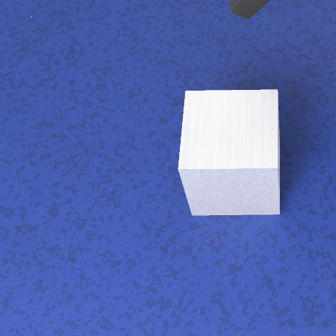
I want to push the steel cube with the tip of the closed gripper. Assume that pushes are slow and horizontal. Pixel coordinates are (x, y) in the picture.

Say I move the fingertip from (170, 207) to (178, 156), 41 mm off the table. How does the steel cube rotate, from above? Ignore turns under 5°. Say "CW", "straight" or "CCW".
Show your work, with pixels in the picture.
In the picture, it goes mostly up.
The center of mass is at (233, 154). Projected to the push's height, it's at (230, 134).
The push's line passes left of the center of mass.
Pushing up, left of the center of mass, turns it clockwise.
Answer: CW
